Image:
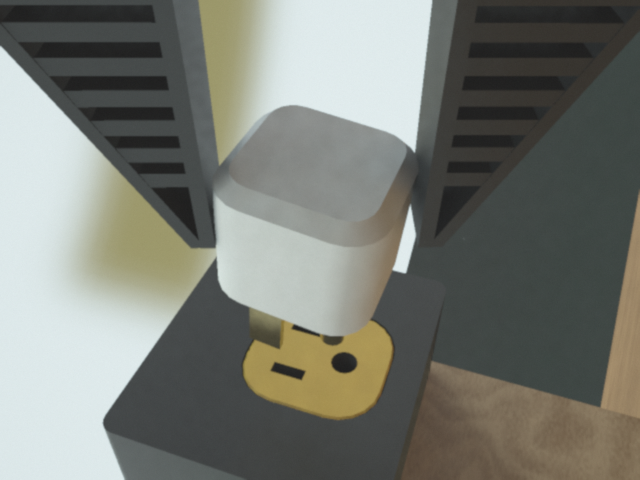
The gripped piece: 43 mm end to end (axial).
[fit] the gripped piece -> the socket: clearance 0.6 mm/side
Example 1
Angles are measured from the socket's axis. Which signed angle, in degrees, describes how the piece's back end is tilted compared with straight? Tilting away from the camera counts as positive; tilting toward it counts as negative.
-6°

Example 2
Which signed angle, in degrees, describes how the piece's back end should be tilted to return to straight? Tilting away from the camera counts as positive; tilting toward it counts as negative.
+6°

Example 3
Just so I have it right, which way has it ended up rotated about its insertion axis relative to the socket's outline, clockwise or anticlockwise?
Clockwise

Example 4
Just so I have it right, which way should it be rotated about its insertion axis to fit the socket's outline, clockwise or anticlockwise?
Anticlockwise

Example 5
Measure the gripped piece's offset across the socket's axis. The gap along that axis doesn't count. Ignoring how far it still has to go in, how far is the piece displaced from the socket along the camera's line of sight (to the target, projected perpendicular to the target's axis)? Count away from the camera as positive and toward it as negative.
-8.0 mm

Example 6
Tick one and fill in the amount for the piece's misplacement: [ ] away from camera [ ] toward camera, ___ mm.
Toward camera, 8.0 mm

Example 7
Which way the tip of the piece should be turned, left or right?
It should be turned to the right.

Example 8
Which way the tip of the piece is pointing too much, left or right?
It points too much to the left.
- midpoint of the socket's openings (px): (319, 355)
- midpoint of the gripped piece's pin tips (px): (304, 326)
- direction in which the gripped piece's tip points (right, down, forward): [-0.09, 0.68, 0.73]
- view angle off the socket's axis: 38 degrees
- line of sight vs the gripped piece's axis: 35 degrees
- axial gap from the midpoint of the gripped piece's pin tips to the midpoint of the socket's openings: 19.4 mm
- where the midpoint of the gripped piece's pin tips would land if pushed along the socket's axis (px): (304, 385)
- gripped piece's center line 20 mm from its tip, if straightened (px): (303, 250)
